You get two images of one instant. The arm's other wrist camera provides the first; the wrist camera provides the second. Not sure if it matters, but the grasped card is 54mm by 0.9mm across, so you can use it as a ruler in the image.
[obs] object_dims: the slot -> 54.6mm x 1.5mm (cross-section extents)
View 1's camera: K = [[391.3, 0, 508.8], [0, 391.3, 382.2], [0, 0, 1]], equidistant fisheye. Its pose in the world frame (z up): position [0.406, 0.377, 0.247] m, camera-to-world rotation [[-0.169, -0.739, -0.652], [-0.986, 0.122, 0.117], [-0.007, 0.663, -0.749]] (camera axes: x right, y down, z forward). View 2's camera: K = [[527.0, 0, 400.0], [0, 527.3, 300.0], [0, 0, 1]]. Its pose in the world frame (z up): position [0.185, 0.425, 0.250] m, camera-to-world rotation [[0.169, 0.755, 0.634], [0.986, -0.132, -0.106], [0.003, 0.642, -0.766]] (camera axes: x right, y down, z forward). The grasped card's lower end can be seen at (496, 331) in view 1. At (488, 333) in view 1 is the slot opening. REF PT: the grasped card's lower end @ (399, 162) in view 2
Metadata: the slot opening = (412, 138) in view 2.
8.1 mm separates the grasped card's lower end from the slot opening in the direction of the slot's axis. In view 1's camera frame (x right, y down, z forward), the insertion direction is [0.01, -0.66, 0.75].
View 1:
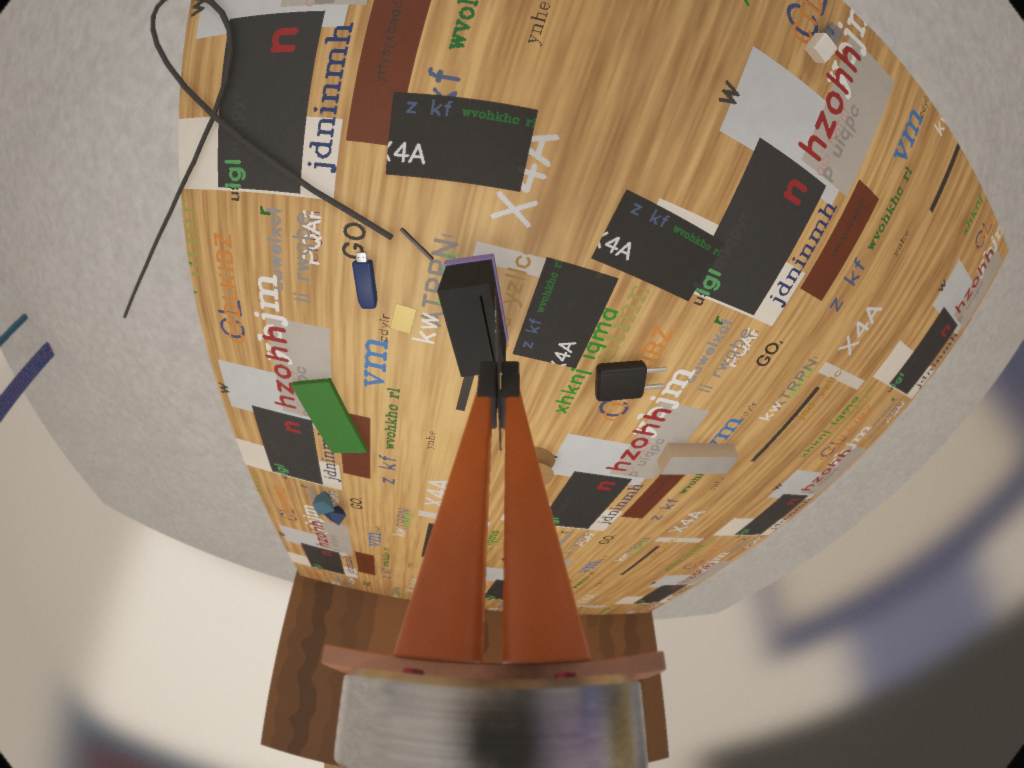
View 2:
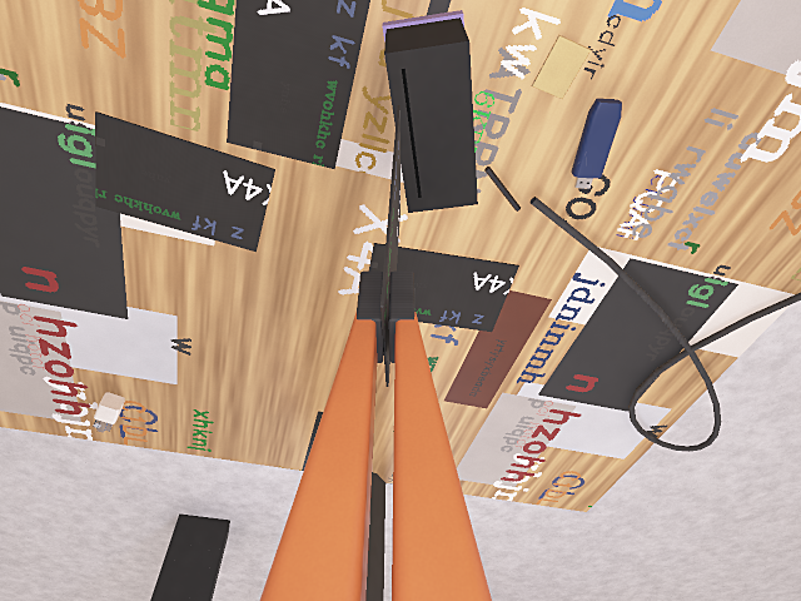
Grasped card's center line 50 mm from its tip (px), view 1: (497, 361)
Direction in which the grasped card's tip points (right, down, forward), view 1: [-0.05, -0.41, 0.91]
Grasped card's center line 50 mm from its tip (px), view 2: (391, 261)
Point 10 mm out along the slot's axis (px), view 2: (412, 148)
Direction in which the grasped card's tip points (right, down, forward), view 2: [0.05, -0.84, 0.54]
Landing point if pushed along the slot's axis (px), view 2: (399, 153)
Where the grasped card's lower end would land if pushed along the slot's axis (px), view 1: (496, 324)

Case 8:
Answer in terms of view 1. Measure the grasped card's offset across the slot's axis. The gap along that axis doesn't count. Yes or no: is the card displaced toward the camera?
Yes

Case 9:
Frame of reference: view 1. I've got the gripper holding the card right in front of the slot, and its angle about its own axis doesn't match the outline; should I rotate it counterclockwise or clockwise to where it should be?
Rotate it 8.0° counterclockwise.

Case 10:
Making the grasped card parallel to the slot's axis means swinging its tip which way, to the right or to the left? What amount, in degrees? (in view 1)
Right, 1.6 degrees

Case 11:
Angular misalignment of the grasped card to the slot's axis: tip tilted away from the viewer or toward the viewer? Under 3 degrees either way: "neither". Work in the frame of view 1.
Away

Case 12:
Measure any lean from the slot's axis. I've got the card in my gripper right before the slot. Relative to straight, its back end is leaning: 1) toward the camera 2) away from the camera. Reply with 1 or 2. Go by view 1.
1

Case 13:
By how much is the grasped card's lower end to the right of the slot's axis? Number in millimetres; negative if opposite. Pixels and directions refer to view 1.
5
